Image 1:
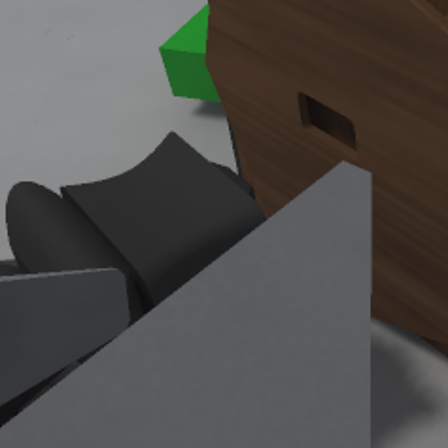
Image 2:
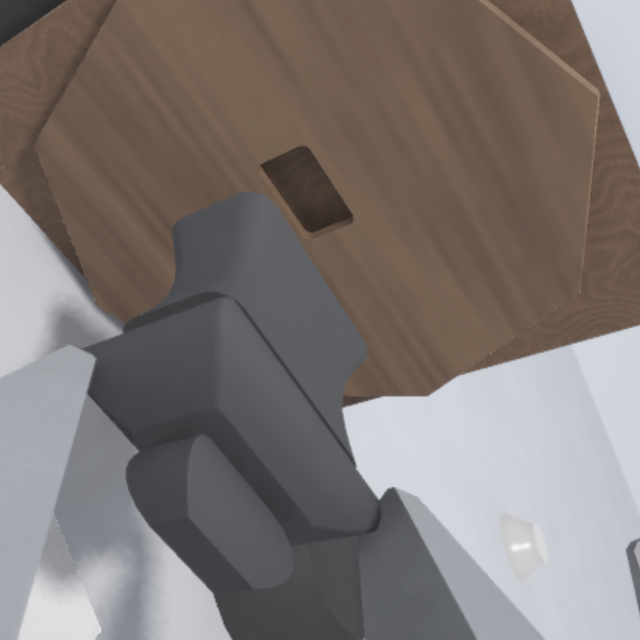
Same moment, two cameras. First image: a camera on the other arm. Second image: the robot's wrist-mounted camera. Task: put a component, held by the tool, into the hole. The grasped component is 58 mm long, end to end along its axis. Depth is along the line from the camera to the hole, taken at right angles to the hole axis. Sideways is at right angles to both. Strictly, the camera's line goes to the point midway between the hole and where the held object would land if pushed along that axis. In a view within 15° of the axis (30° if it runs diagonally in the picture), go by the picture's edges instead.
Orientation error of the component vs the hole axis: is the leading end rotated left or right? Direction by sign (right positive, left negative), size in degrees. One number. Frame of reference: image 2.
1.9
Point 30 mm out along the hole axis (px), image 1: [226, 186]
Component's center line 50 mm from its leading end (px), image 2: [216, 503]
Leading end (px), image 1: [242, 185]
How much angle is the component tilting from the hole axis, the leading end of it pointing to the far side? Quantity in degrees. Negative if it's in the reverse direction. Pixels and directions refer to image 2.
2.1
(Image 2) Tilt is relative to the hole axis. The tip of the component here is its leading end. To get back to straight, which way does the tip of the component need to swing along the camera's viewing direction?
Toward the camera
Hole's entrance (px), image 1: [326, 124]
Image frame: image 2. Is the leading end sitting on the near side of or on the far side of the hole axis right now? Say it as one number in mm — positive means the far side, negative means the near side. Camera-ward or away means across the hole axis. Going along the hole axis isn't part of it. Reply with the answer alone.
1.4
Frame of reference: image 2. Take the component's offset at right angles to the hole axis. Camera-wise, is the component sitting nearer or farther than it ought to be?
farther
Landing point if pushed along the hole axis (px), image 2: [293, 197]
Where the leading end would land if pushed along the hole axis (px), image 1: [326, 133]
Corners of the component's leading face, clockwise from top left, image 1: [227, 166], [253, 187], [256, 205], [231, 184]
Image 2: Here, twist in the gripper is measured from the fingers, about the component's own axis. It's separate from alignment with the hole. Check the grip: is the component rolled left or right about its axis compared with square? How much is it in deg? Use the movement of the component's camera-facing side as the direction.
Right, 31.3 deg
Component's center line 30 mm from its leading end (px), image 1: [120, 256]
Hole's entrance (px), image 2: [306, 194]
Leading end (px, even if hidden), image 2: [277, 275]
